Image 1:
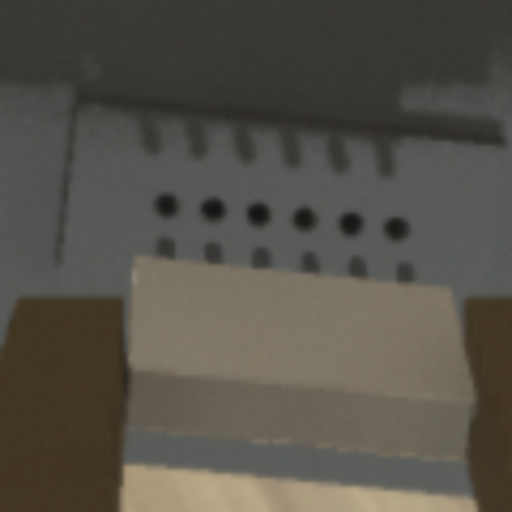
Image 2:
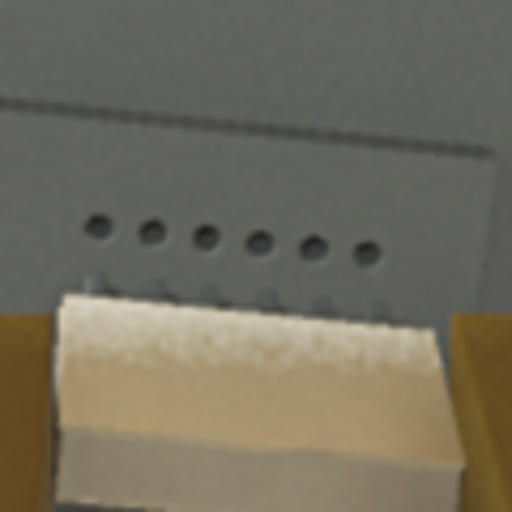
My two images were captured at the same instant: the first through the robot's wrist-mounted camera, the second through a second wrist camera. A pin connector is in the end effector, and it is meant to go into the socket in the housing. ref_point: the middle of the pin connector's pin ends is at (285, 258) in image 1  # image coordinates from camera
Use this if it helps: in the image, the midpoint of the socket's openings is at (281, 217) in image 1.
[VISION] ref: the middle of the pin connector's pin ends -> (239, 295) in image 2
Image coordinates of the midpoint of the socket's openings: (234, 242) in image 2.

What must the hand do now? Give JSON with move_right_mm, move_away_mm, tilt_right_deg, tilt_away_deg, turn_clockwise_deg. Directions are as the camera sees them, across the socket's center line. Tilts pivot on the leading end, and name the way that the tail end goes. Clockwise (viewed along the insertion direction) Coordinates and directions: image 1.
{"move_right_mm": 0.0, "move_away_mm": 0.1, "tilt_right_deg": 0, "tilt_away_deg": 0, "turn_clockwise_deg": 0}

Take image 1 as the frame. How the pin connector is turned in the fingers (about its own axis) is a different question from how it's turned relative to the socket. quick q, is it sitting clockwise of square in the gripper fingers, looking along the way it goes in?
yes

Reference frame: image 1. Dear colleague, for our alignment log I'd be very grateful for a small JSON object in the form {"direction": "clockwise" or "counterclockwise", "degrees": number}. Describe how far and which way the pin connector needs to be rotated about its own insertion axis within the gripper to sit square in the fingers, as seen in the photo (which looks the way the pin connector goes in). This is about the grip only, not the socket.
{"direction": "counterclockwise", "degrees": 6}

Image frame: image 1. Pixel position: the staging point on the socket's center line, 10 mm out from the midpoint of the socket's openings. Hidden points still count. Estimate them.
(287, 280)

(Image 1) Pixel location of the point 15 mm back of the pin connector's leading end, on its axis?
(294, 365)

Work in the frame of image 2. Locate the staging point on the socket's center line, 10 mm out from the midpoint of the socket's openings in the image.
(241, 318)

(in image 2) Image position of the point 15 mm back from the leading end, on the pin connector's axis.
(251, 424)

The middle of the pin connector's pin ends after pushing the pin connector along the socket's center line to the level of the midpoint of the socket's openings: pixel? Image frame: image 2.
(234, 244)

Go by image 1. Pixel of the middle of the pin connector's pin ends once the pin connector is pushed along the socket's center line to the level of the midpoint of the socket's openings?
(281, 215)
